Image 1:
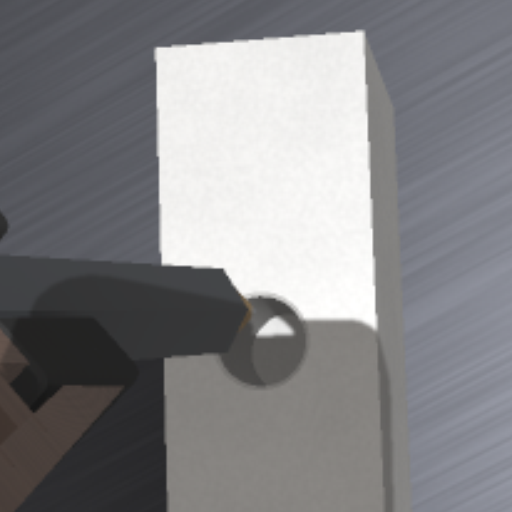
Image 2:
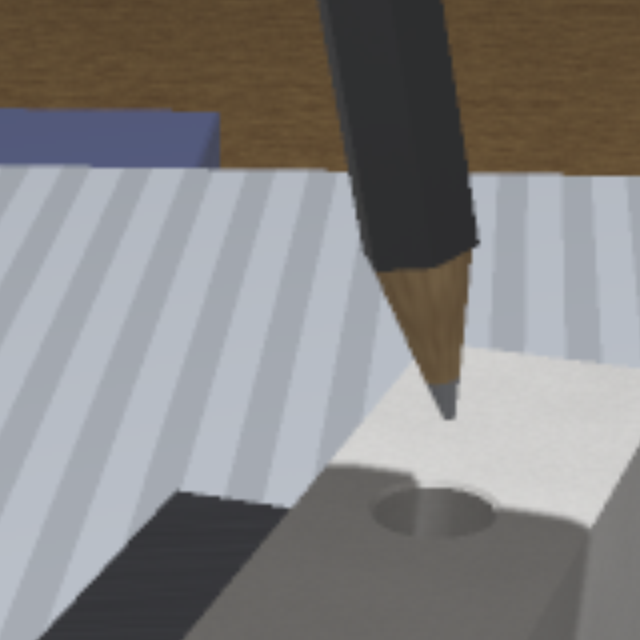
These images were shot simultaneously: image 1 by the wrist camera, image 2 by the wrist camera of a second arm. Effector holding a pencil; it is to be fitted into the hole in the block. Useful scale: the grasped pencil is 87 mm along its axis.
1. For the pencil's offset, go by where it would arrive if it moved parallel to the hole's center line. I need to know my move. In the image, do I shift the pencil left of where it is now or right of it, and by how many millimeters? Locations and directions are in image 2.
Left of it, 1.0 mm
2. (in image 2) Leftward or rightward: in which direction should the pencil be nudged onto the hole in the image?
Leftward
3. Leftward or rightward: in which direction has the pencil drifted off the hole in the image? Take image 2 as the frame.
Rightward
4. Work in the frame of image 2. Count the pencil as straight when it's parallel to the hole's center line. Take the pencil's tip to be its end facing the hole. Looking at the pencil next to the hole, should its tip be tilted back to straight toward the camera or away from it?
Its tip should be tilted back toward the camera.
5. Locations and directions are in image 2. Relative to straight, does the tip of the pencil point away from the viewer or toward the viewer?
away
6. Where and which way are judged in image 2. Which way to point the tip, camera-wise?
Toward the camera.
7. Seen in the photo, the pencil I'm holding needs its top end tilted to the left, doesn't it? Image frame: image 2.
No
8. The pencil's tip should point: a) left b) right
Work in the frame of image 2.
a
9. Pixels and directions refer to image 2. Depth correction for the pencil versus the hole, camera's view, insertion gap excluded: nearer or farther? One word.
nearer
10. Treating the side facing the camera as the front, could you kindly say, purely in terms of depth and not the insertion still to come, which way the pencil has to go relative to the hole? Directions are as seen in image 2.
Toward the front
